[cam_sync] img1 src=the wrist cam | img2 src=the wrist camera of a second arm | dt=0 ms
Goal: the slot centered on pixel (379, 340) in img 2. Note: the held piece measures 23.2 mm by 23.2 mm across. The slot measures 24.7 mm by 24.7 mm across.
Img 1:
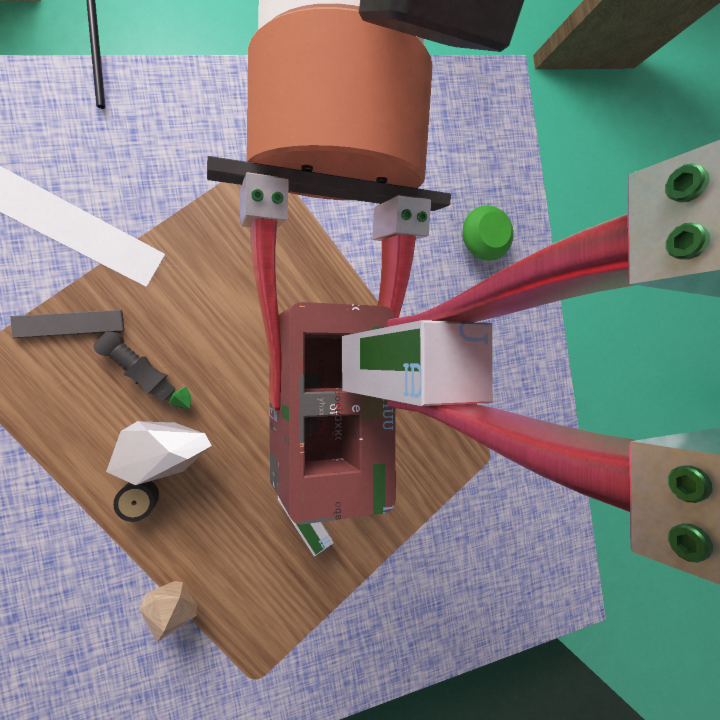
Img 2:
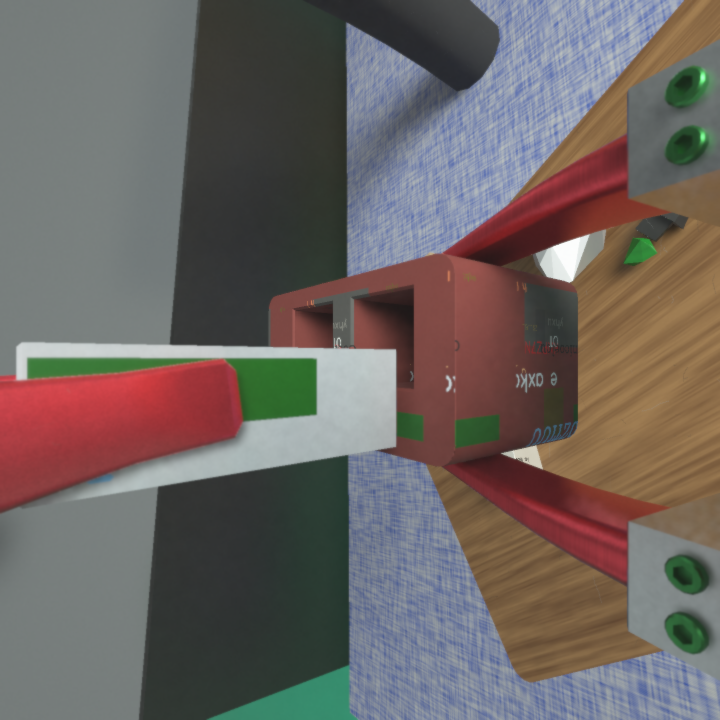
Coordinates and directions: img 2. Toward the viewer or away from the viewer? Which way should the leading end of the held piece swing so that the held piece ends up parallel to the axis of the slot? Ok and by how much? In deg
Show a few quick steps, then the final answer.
Leading end at [367, 394]
30 mm back along its center line: [260, 401]
If it were straight, that would be at [260, 401]
The difference has a component of 0.0 px toward the viewer
At about 1.94 px/mm, that's 0.0 / 1.94 = 0.0 mm
Its tail end leans asin(0.0 / 30) = 0° that way
=> 0°

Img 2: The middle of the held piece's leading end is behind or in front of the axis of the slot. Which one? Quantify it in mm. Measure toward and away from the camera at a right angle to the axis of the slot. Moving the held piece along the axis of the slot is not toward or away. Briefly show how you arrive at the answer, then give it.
Img 2: leading end at [367, 394], slot at [379, 340]
Img 1: leading end at [367, 363], slot at [333, 363]
Let g be the gap along the axis, d the offset away from img 2's camera, and s the offset downward in img 2
s ≈ 14.4 mm
In img 2 it looks 2.4 mm out along the axis: 0.77 g + 0.64 d - 0.05 s = 2.4
In img 1 it looks 0.2 mm across the axis (down is positive): 1.0 d - 0.02 s = 0.2
Solving: g = 3.6 mm, d = 0.5 mm
=> 0.5 mm behind

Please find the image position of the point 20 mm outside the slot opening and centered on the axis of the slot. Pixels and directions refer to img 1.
[347, 363]

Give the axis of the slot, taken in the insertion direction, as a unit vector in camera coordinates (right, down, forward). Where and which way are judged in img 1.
[-0.34, 0.01, 0.94]

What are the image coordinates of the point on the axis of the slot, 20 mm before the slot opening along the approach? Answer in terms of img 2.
[314, 337]

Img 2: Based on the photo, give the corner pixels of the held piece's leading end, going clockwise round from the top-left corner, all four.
[343, 353], [396, 352], [396, 443], [343, 431]

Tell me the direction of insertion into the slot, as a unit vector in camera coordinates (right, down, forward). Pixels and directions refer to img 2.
[0.80, 0.00, 0.61]

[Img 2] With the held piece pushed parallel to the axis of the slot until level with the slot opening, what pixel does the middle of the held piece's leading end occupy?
[378, 394]

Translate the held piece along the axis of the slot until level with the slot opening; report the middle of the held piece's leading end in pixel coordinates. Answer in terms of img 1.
[364, 363]
